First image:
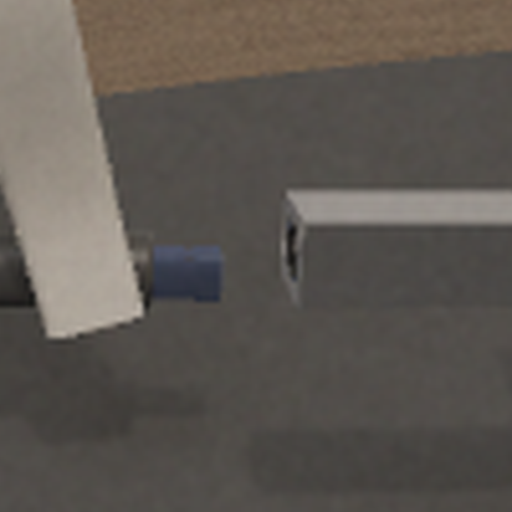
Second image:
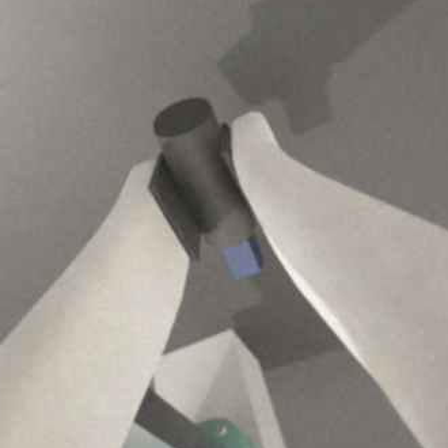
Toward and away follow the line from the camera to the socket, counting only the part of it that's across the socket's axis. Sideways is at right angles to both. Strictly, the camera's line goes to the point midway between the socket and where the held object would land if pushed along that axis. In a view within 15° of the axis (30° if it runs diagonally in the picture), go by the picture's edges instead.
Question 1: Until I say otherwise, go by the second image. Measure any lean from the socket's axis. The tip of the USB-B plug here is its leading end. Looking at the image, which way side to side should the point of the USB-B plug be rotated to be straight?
Right
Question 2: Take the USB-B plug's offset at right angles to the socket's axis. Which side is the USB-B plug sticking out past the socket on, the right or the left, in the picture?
right
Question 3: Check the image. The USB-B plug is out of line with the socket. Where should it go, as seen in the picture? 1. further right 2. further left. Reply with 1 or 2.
2
